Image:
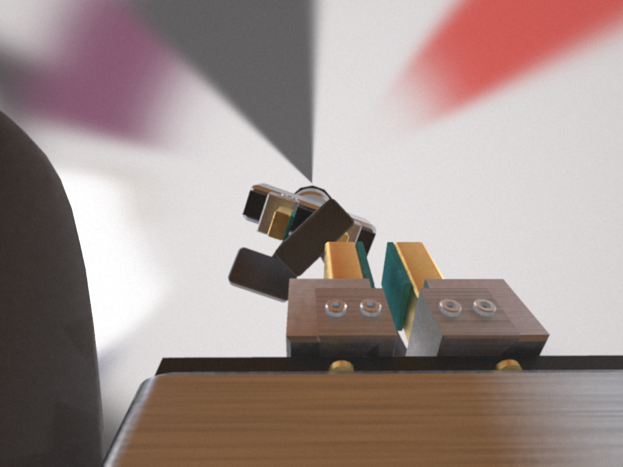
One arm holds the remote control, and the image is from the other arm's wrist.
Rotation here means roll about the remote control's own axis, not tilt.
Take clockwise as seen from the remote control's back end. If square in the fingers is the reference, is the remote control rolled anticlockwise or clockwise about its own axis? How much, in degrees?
27 degrees anticlockwise
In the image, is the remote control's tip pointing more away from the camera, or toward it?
toward
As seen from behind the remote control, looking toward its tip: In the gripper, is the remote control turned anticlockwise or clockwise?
anticlockwise
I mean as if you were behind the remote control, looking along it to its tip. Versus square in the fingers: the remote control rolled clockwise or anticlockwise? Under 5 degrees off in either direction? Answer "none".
anticlockwise
